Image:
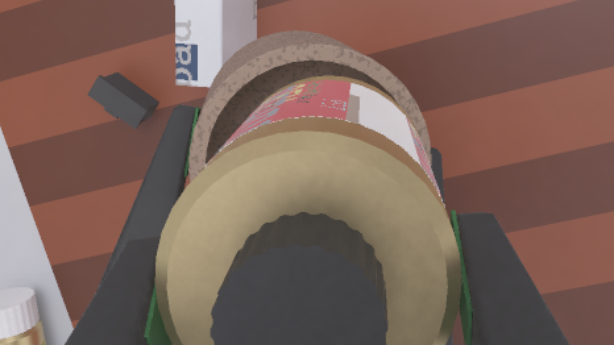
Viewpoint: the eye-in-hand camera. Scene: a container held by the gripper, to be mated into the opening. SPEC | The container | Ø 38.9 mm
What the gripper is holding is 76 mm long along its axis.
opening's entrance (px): (313, 165)
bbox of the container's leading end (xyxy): [245, 85, 414, 249]
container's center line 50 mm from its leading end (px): (314, 250)
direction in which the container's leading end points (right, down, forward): [0.00, -0.14, 0.99]
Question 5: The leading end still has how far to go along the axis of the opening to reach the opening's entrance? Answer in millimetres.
Can't tell exactly from nearly end-on: probably 10 to 29 mm. A side view would help.
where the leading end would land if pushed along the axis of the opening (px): (323, 154)
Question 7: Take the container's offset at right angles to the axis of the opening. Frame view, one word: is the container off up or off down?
up
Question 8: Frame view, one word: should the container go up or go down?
down
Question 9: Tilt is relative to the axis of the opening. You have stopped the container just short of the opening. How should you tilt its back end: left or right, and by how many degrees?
Right, 9°
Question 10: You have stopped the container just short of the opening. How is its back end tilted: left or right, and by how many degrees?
Left, 9°
